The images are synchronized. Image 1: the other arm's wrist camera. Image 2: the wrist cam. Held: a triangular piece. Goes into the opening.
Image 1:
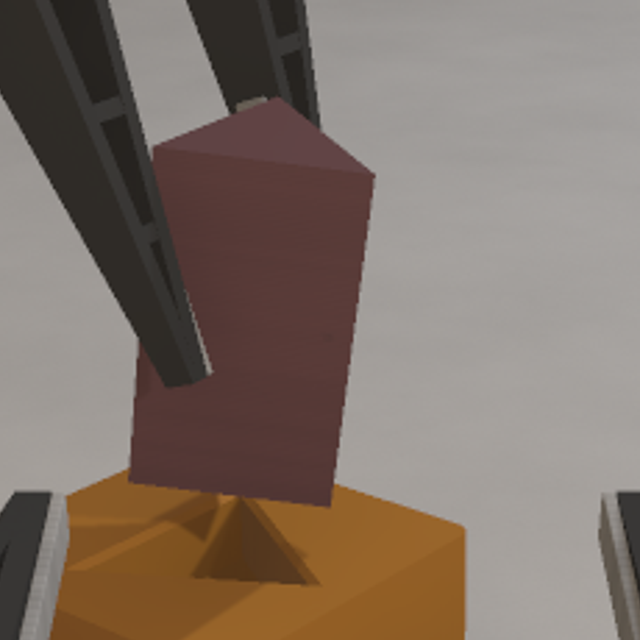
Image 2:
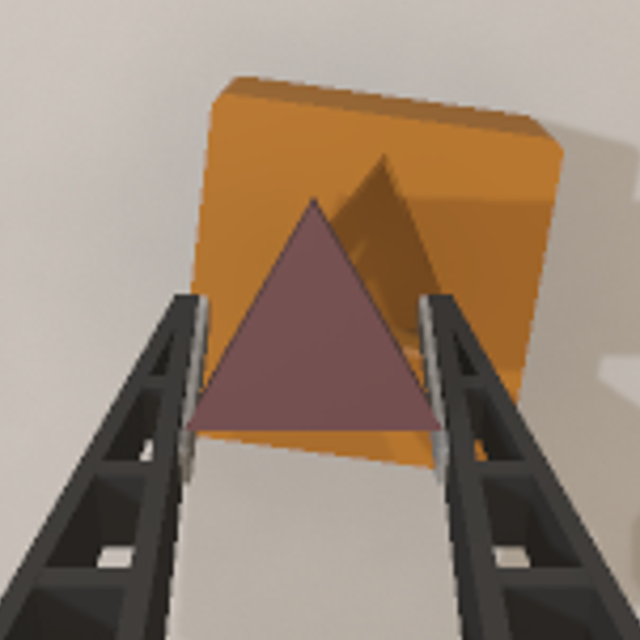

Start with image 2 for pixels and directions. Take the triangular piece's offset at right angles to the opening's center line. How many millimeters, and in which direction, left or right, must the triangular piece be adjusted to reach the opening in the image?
8 mm, right

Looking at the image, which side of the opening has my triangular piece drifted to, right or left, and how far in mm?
Left, 8 mm

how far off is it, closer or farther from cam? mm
farther, 1 mm

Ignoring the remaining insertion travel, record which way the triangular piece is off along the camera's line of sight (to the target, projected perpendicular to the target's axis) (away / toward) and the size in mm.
Away, 1 mm

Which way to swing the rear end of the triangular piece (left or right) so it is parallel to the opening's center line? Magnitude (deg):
left, 1.4°

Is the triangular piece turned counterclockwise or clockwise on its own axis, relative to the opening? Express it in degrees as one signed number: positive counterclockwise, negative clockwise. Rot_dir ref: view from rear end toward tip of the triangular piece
7.8

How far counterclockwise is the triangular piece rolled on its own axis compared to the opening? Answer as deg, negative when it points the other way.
7.8

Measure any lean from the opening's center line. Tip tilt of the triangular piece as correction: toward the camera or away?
As correction, the tip should be tilted 10.2° toward the camera.

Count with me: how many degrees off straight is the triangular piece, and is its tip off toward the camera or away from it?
10.2 degrees, away from the camera.
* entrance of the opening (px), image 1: [210, 544]
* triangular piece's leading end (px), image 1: [234, 465]
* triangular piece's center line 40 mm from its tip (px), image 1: [261, 206]
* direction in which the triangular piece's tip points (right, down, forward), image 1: [-0.11, 0.86, 0.49]
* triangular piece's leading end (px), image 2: [313, 306]
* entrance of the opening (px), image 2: [366, 285]
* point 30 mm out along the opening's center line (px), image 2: [369, 346]
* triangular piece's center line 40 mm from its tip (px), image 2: [313, 344]
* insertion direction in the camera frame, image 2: [0.03, -0.25, 0.97]
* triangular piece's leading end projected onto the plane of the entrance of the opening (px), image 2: [315, 290]
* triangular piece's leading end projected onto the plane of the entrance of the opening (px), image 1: [237, 522]
